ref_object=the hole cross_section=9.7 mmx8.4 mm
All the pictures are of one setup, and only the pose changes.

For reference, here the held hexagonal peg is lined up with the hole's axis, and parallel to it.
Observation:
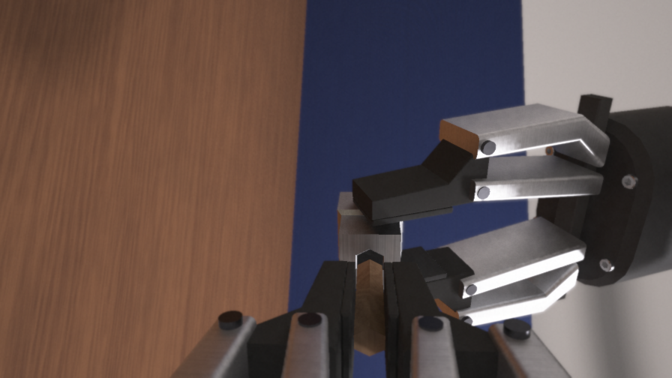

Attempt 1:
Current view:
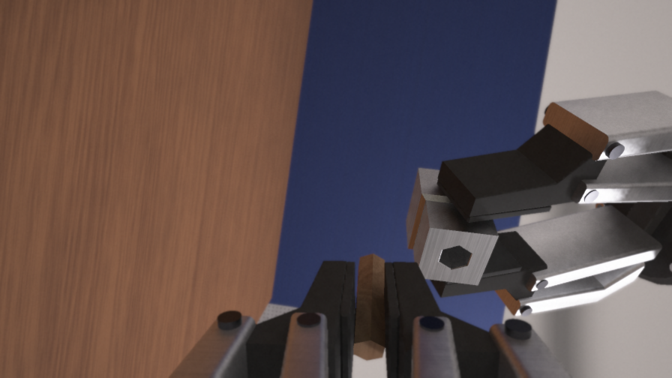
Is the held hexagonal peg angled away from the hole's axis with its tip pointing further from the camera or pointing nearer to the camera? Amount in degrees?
0°
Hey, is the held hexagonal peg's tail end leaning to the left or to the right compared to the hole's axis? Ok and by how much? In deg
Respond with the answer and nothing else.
0°
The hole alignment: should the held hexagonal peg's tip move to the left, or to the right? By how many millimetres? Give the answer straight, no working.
right, 25 mm
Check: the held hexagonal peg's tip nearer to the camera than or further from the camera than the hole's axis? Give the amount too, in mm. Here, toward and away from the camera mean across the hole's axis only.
further, 1 mm
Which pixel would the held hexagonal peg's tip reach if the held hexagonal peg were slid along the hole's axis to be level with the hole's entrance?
(371, 263)

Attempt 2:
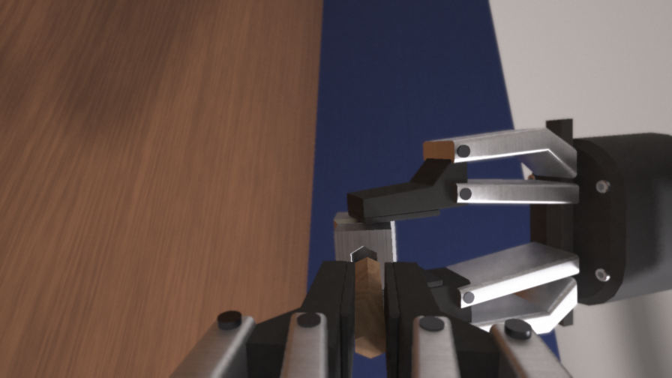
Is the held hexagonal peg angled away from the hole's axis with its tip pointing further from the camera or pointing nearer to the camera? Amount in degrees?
nearer, 20°
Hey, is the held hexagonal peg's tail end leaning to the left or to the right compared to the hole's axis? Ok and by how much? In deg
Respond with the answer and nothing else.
right, 5°
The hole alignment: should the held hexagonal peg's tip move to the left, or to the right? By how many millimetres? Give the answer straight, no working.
left, 1 mm
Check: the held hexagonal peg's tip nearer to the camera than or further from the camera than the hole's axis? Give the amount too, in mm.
nearer, 1 mm
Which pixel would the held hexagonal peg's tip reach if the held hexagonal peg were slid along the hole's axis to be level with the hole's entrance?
(368, 257)

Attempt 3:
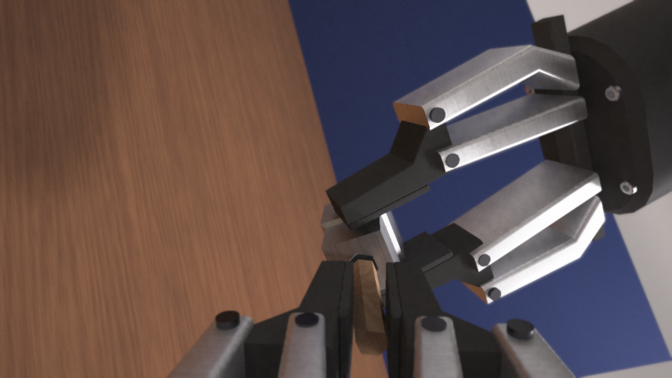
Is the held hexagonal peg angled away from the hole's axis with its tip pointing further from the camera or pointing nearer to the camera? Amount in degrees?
nearer, 1°
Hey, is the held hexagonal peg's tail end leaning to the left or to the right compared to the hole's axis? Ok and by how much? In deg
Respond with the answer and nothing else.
right, 6°
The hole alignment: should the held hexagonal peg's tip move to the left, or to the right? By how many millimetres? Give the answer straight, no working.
0 mm
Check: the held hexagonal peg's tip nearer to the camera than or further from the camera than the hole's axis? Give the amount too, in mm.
0 mm
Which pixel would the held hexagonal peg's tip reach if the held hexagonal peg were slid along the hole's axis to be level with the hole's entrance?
(362, 267)

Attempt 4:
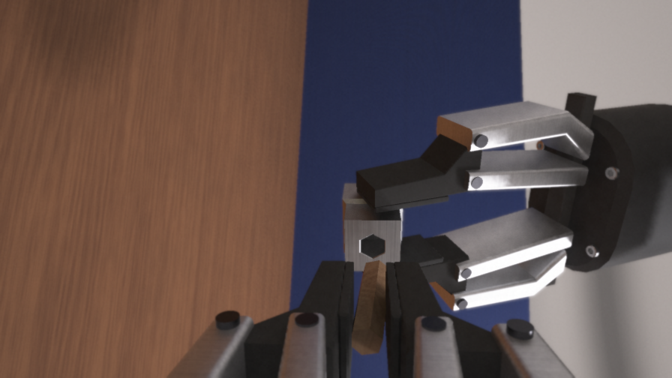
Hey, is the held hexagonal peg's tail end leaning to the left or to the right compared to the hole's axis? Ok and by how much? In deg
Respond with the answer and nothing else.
left, 6°
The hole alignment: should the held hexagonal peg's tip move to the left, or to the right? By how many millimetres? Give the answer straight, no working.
left, 1 mm
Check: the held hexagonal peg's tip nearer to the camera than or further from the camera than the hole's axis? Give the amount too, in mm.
nearer, 2 mm
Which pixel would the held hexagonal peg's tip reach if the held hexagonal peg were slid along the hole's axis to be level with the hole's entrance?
(375, 242)
